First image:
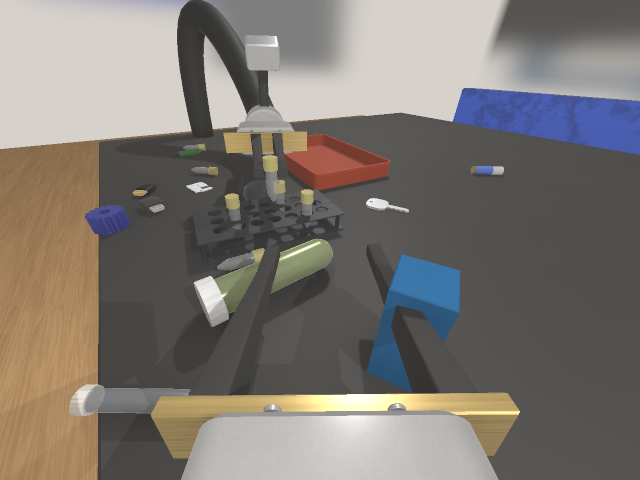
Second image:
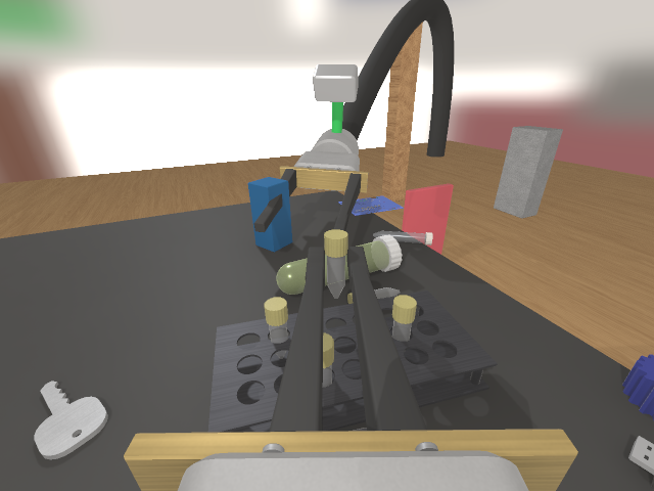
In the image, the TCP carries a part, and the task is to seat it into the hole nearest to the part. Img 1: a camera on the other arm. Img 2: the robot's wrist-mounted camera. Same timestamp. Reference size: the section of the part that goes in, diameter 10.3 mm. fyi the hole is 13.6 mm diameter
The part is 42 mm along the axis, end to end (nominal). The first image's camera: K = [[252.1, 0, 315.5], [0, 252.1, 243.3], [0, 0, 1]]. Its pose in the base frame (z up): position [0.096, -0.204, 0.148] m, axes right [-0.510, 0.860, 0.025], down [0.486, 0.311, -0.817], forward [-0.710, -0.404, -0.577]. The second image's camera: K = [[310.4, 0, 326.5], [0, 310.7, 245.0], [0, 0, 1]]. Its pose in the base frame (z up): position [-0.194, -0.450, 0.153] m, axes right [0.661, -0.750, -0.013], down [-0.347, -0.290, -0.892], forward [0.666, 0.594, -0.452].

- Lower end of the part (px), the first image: (273, 201)
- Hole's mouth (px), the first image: (274, 218)
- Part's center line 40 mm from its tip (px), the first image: (270, 159)
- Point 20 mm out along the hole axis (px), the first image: (273, 200)
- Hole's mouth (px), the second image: (336, 324)
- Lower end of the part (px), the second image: (336, 297)
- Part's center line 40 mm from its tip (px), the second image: (336, 237)
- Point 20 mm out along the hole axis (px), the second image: (336, 298)
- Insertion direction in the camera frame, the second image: [0.01, 0.89, 0.45]
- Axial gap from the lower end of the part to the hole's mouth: 20.3 mm
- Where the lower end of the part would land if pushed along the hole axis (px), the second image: (336, 323)
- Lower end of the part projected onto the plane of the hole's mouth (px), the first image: (274, 219)

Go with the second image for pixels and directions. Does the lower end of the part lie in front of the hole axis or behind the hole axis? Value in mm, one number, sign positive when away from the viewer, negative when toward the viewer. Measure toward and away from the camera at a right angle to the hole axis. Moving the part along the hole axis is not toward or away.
+0.8
